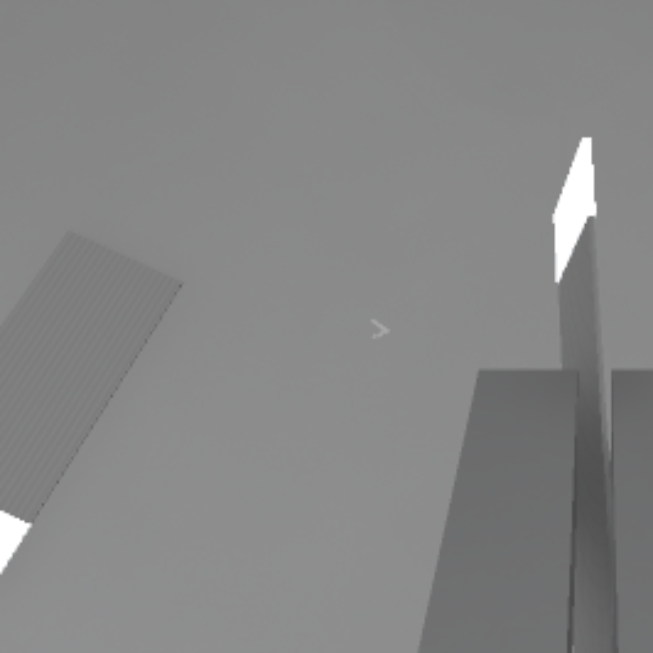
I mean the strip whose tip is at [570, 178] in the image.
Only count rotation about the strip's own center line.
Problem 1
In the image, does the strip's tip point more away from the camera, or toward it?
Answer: away
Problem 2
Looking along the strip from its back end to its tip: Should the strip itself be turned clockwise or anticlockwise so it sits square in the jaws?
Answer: anticlockwise
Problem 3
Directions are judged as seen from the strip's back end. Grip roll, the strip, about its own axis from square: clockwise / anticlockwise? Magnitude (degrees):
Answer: clockwise, 10 degrees
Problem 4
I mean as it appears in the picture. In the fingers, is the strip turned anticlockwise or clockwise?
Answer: clockwise
